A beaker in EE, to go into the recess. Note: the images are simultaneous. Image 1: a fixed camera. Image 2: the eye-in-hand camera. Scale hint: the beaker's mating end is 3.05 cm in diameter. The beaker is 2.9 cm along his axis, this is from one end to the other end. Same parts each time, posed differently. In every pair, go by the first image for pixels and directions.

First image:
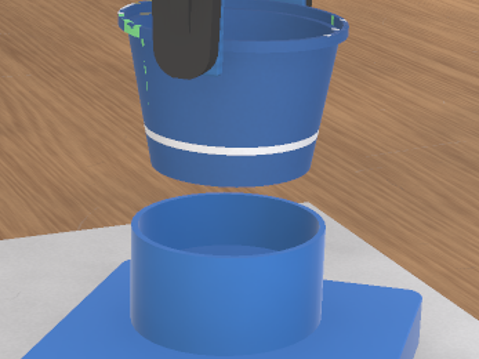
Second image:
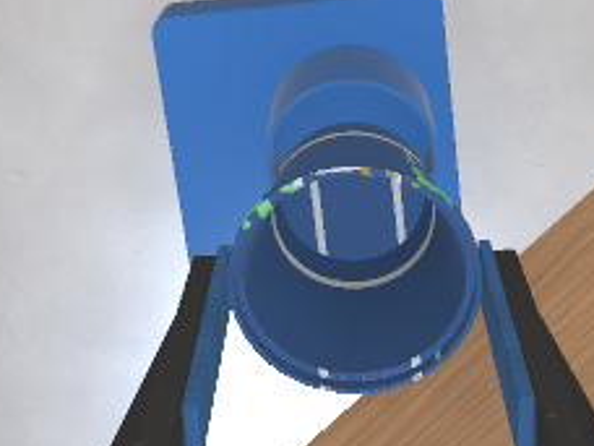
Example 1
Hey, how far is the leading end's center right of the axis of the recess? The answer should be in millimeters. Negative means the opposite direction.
0.0
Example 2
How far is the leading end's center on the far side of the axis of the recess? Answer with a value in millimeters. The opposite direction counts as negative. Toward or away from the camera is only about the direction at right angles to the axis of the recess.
0.0
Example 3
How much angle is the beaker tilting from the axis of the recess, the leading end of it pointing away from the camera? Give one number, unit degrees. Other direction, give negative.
0.0
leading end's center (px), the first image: (231, 162)

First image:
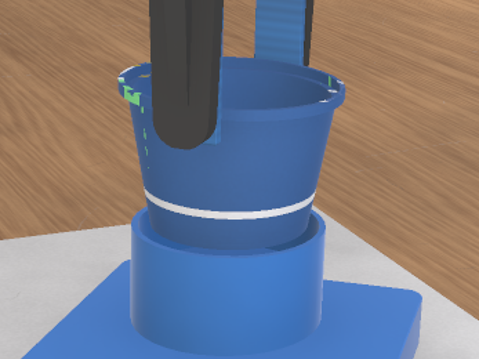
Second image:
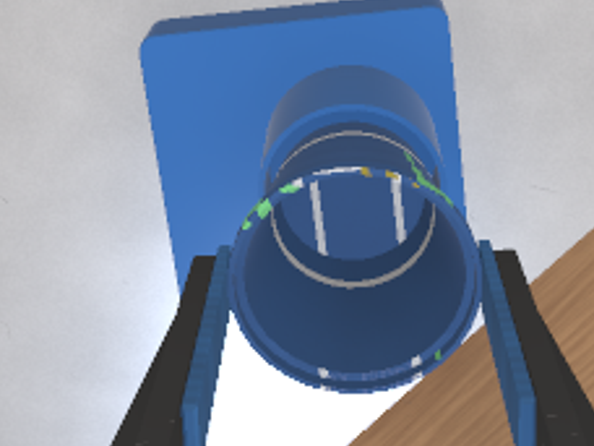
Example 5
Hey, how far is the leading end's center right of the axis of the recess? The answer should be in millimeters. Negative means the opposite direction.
-0.1
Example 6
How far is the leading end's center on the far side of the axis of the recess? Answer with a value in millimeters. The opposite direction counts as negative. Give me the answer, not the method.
0.0
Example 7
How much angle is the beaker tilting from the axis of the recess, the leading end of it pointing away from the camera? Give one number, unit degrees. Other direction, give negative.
0.0
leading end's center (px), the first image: (229, 222)

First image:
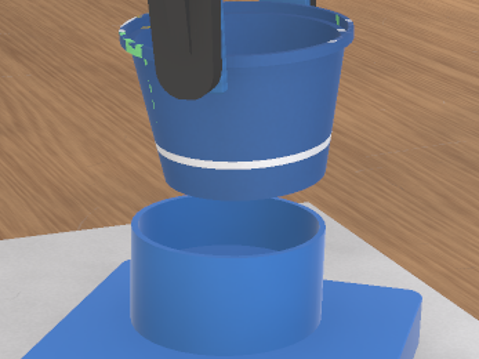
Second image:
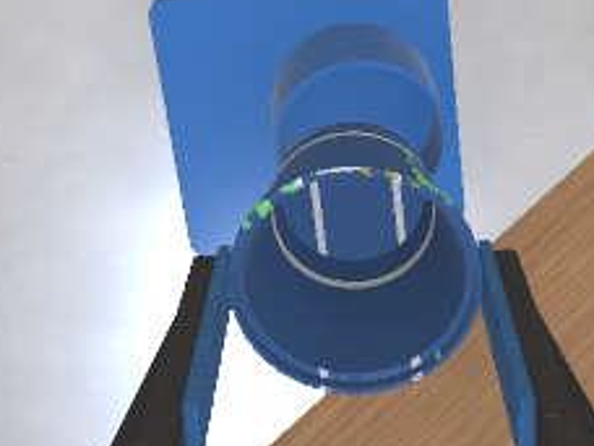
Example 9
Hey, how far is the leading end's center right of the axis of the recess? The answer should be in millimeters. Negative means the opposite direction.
2.8
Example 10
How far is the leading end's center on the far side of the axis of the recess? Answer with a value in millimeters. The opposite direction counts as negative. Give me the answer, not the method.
-4.0
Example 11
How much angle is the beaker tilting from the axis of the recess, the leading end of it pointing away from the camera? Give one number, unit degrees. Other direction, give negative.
2.4
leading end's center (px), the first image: (246, 171)
